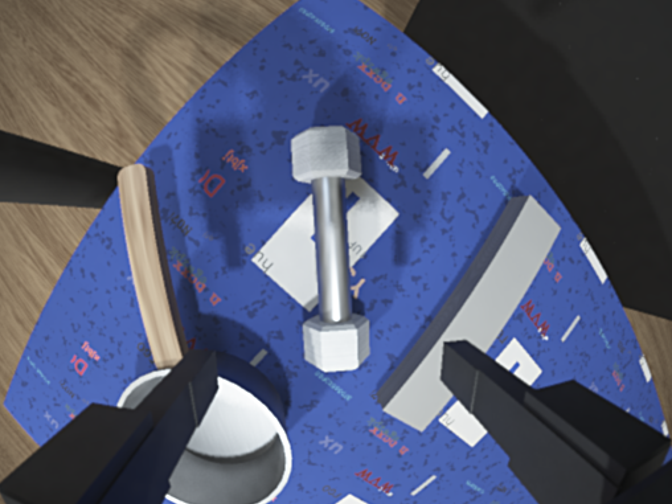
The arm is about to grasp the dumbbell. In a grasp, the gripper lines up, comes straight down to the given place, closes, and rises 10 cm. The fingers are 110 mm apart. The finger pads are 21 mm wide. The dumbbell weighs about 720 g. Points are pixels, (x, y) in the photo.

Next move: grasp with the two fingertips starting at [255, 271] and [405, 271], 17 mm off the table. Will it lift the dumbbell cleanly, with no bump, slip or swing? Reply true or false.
true
